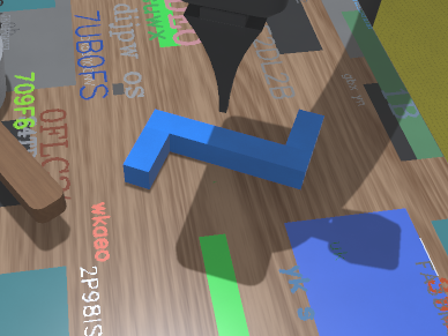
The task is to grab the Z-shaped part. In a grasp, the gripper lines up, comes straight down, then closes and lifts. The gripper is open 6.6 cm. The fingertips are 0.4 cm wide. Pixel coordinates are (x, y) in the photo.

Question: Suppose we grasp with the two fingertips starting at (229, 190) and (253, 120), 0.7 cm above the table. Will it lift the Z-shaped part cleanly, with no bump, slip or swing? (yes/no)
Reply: yes
